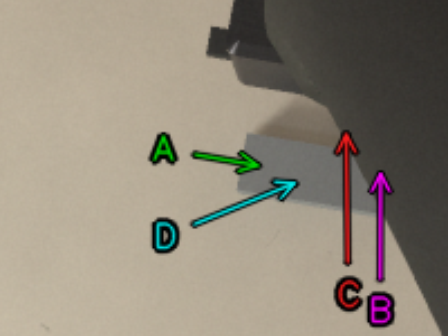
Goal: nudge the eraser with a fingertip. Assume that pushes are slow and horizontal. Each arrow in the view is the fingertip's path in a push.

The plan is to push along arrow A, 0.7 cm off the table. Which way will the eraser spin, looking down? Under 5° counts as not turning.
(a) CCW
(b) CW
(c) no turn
c
